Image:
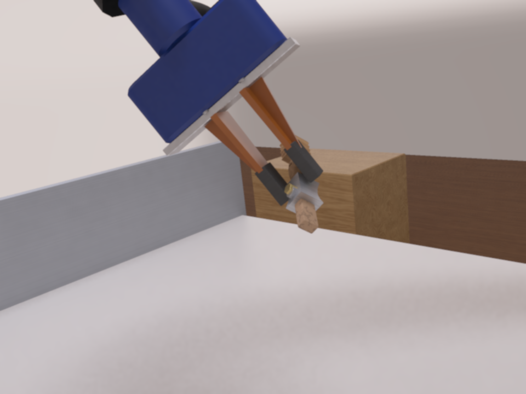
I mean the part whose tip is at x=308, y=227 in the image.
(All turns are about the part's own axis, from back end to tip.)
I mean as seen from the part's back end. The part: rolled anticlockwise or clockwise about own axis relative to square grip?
Clockwise

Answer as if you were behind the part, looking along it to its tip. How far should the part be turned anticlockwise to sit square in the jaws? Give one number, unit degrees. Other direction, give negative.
16
